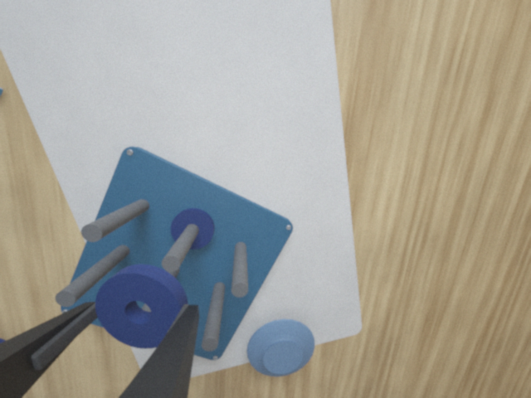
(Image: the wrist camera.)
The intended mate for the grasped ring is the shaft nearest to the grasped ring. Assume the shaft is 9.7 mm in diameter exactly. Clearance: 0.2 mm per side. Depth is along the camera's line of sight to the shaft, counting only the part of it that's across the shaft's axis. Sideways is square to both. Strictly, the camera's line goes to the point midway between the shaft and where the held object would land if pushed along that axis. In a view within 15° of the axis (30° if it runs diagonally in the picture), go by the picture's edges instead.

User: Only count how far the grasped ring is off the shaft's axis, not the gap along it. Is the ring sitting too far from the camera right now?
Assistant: No
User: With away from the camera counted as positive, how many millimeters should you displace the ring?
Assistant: 2.1 mm
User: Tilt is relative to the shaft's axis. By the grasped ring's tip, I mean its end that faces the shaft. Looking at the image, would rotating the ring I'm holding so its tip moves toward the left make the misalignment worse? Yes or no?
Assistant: No
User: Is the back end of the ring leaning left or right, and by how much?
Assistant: Left, 8°
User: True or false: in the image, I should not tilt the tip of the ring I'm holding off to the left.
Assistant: False
